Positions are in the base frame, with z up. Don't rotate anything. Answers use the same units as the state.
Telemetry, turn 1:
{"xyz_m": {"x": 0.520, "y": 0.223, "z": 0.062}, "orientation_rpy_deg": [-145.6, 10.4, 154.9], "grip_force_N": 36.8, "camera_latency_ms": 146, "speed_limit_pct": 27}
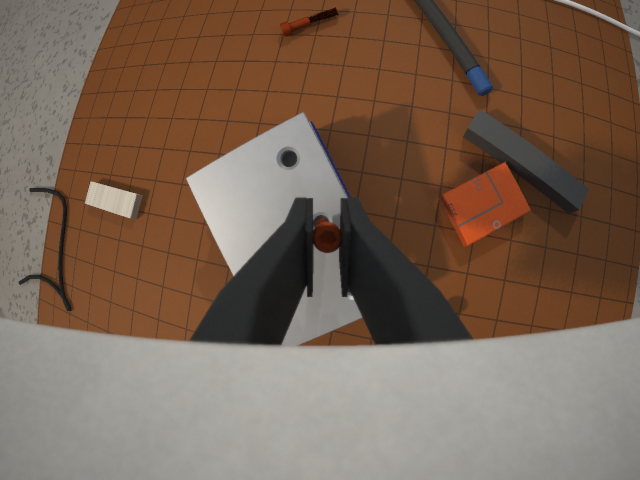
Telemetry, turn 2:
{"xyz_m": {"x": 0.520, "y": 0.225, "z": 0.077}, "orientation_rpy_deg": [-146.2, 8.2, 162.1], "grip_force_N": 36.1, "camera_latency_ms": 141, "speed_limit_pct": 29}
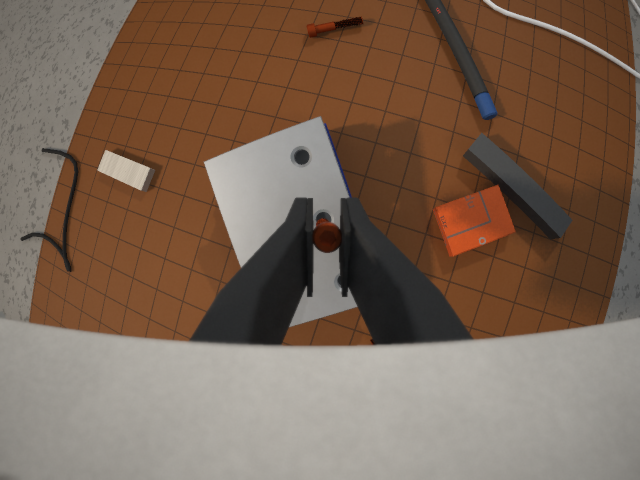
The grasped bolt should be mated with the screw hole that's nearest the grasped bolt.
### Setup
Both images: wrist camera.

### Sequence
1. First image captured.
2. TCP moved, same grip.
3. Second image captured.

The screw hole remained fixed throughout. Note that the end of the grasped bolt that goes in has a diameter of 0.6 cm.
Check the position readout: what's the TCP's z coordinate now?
0.077
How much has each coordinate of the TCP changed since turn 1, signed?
{"x": 0.000, "y": 0.002, "z": 0.015}
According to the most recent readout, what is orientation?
[-146.2, 8.2, 162.1]
